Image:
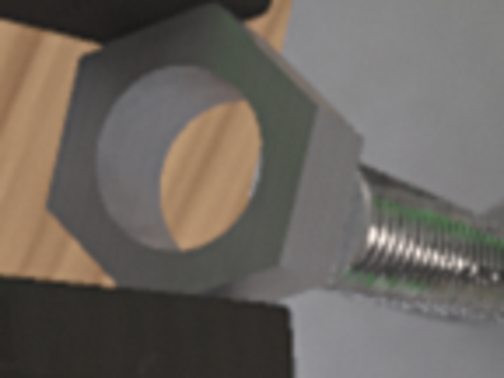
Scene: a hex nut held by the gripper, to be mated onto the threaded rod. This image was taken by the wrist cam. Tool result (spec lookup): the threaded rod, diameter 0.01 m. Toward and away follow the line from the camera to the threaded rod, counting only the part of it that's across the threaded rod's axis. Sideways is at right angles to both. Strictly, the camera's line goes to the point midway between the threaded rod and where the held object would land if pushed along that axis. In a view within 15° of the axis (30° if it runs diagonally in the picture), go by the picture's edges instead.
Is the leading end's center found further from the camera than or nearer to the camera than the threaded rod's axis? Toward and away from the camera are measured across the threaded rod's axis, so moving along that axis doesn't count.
nearer
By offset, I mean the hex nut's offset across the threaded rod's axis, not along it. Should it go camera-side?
No.
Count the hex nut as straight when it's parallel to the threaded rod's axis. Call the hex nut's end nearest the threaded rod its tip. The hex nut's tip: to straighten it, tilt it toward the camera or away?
Toward, by 7°.
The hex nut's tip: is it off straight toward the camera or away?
Away, by 7°.
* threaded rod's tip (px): (308, 216)
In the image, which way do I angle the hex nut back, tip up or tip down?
Tip up
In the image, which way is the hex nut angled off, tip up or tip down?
Tip down
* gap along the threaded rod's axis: 11.2 mm
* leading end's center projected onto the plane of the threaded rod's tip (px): (317, 215)
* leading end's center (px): (235, 186)
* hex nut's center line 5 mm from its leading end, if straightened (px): (193, 172)
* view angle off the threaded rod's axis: 30°
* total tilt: 7°
